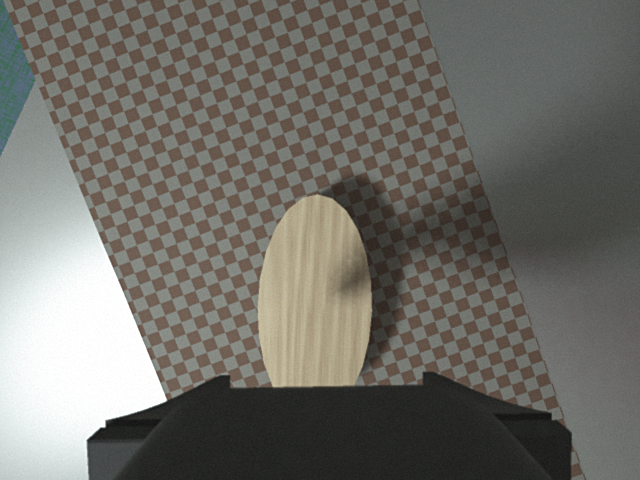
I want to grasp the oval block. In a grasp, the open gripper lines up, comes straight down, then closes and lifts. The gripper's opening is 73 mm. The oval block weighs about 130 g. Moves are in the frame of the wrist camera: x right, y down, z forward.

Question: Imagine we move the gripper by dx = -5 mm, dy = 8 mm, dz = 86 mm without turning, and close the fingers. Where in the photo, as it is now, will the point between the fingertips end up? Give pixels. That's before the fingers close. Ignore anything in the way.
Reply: (316, 337)

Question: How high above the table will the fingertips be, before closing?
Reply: 8 mm

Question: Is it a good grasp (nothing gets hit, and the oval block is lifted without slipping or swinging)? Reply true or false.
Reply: true

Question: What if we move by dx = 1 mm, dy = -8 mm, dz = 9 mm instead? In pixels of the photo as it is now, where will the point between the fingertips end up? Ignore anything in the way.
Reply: (329, 354)
